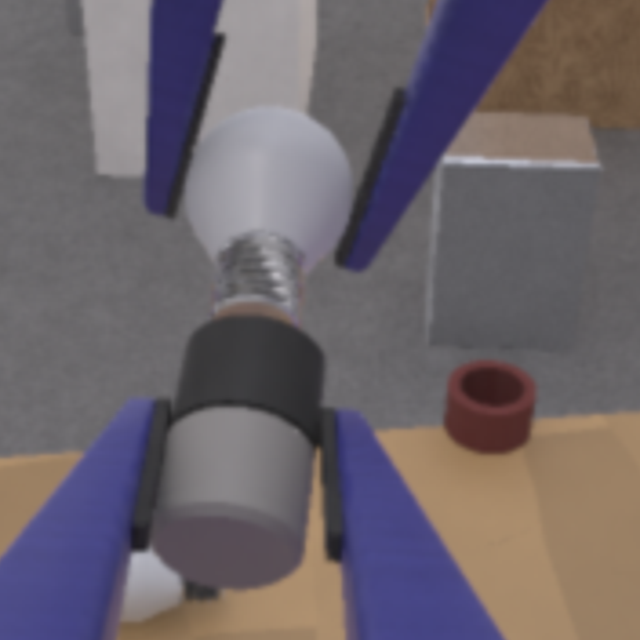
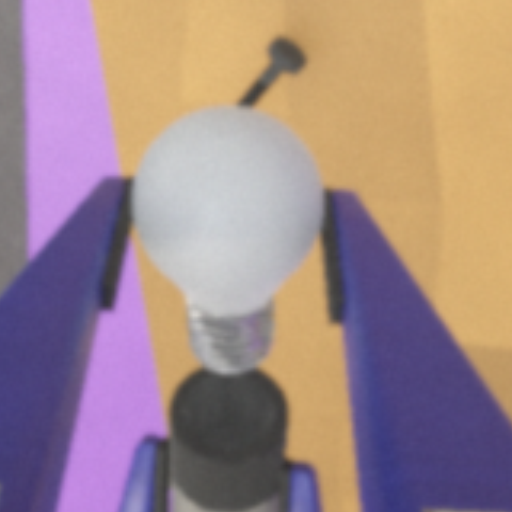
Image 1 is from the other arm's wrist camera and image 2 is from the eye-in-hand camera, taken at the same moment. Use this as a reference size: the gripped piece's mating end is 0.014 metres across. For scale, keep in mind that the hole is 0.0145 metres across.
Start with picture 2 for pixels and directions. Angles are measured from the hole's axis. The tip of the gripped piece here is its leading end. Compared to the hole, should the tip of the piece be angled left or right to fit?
Left.
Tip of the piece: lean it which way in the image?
Left
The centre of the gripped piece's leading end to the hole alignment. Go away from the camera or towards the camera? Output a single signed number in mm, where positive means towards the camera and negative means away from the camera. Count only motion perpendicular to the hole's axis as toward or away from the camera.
6.1
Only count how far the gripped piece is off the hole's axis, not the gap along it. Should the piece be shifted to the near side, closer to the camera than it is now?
Yes
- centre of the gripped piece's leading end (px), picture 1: (253, 330)
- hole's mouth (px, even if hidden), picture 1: (255, 359)
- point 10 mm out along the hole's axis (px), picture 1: (264, 305)
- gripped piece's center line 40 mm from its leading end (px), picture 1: (273, 155)
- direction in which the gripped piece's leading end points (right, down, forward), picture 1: [-0.05, 0.73, -0.68]
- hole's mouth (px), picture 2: (229, 409)
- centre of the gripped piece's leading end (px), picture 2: (231, 340)
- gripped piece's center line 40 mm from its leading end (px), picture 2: (226, 152)
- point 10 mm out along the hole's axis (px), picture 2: (230, 372)
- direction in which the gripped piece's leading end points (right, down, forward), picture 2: [0.02, 0.79, 0.62]
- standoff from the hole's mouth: 10.0 mm
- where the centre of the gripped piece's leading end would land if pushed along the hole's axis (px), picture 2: (230, 378)
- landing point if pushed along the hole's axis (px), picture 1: (245, 384)
